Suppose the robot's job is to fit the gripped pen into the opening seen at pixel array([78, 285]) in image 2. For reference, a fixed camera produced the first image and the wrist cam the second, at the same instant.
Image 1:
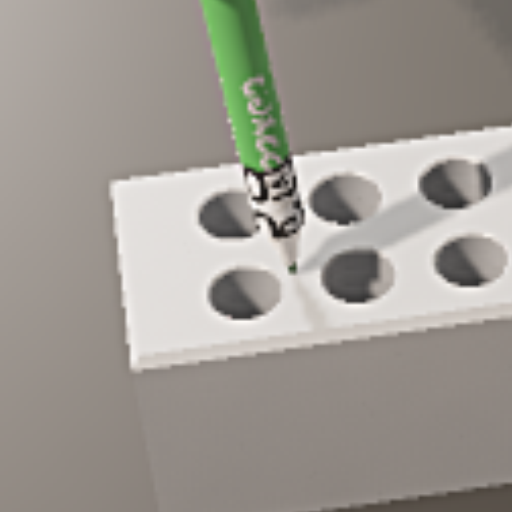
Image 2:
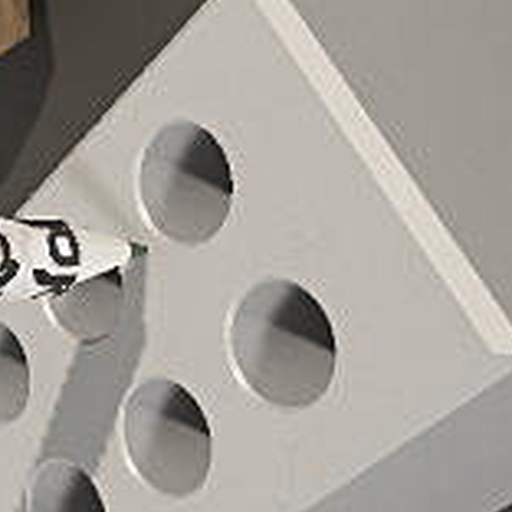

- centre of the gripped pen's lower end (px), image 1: [293, 273]
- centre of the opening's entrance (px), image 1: [359, 275]
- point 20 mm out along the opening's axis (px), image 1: [348, 191]
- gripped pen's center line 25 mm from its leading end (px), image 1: [268, 171]
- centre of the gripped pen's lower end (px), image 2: [145, 249]
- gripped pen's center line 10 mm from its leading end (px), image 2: [73, 254]
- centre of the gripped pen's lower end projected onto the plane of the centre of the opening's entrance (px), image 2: [146, 249]
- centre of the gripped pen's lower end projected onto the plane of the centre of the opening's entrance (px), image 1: [293, 274]
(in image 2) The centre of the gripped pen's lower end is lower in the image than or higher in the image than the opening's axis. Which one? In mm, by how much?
3 mm higher
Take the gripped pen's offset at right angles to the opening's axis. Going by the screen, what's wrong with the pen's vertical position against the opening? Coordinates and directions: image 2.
It's high
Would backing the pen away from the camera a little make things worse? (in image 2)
No
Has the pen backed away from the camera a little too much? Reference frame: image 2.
No
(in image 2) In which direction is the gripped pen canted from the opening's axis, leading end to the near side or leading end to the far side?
far side
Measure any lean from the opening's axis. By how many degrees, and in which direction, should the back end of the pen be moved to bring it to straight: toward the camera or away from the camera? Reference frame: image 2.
2.8°, away from the camera
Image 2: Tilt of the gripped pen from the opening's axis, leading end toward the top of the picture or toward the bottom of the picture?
down
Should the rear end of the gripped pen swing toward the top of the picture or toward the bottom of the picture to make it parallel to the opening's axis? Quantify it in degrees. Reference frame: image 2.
2.9 deg down
